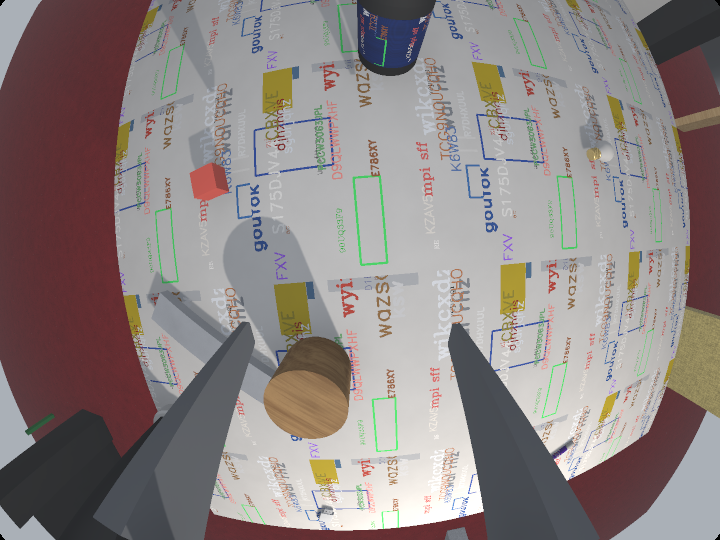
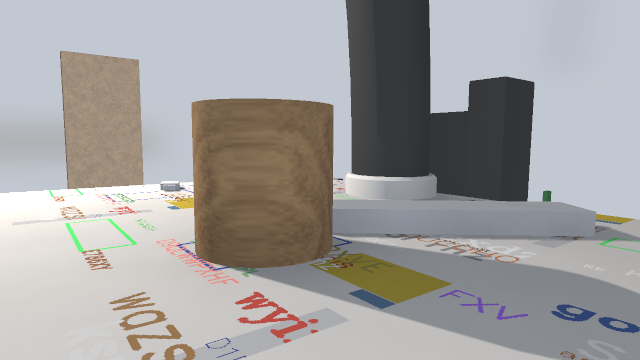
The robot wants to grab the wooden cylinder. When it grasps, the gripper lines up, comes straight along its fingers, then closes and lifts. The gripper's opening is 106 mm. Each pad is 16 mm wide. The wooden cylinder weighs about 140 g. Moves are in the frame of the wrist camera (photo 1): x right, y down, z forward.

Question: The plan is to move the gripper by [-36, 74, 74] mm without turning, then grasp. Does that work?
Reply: Yes.

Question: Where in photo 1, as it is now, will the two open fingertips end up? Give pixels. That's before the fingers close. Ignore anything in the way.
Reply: [251, 392] and [373, 399]

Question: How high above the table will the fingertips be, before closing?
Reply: 48 mm

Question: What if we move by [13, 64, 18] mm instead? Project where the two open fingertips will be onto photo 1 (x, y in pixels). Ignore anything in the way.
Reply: [289, 419] and [451, 418]

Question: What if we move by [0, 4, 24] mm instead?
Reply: [266, 329] and [437, 330]
